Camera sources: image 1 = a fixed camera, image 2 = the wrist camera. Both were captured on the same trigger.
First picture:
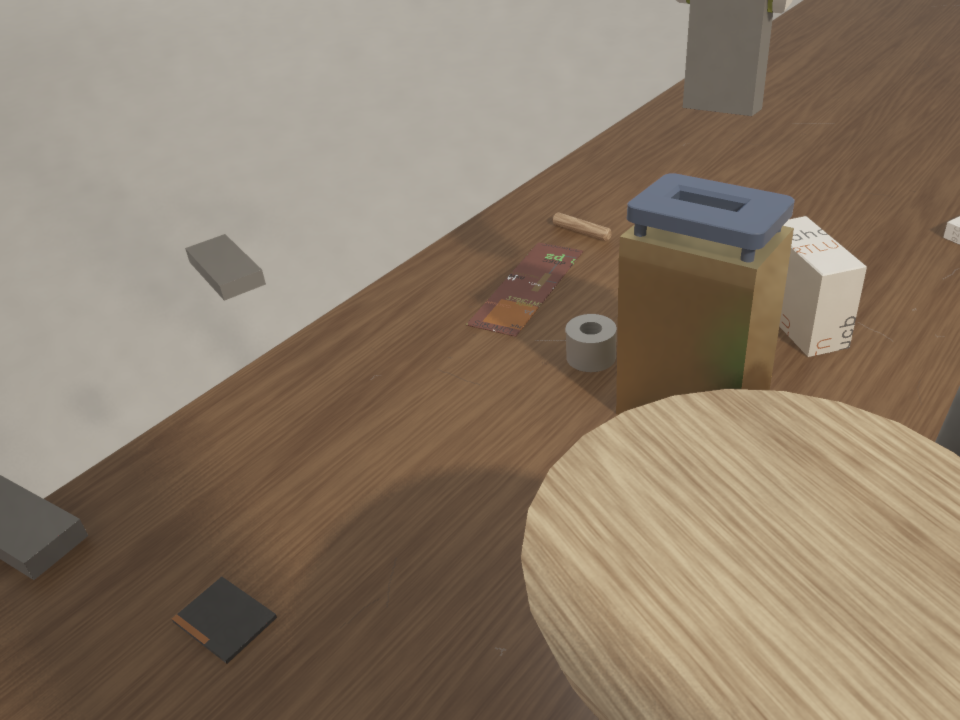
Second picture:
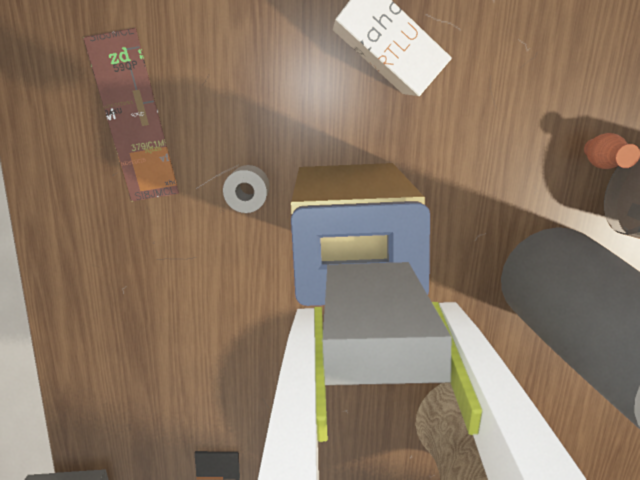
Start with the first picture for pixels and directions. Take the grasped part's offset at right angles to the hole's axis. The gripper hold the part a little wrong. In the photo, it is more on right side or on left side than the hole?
Right side
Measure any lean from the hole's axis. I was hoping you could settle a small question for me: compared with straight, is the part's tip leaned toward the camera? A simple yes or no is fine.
Yes
